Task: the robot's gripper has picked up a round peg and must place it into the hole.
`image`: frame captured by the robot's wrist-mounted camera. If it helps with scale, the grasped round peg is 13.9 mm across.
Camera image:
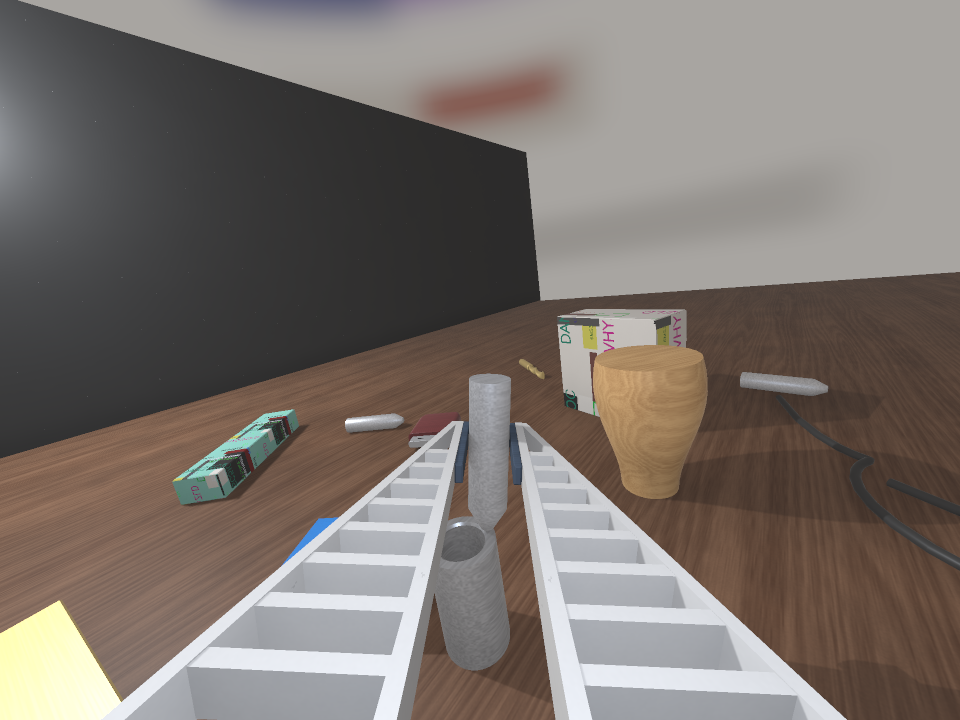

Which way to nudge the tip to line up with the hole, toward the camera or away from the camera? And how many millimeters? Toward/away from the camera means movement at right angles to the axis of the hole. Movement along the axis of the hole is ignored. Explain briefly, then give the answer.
Tip at (487, 526), hole at (460, 540)
Gap along the axis ≈ 0.5 mm
Pushed straight in, it lands at (487, 527)
Its miss has a component of 6.6 px away from the camera
Scale that way ≈ 1.99 px/mm
Offset = 6.6 / 1.99 = 3.3 mm
=> toward, 3.3 mm

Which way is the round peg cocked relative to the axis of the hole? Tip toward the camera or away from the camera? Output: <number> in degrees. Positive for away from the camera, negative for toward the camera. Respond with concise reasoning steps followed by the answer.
If it were straight, the round peg would be seen about 51° from end-on
It's seen about 53° from end-on
Its upper end leans 53 - 51 = 2° away from the camera, so its tip points toward the camera
=> -2

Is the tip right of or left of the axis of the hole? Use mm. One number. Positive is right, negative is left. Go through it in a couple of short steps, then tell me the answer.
Tip at (487, 526), hole at (460, 540)
Gap along the axis ≈ 0.5 mm
Pushed straight in, it lands at (487, 527)
Its miss has a component of 28.3 px right
Scale that way ≈ 2.84 px/mm
Offset = 28.3 / 2.84 = 10.0 mm
=> +10.0
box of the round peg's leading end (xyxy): [480, 522, 493, 530]
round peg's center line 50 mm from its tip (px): (489, 392)
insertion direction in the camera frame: [0.14, 0.96, 0.24]
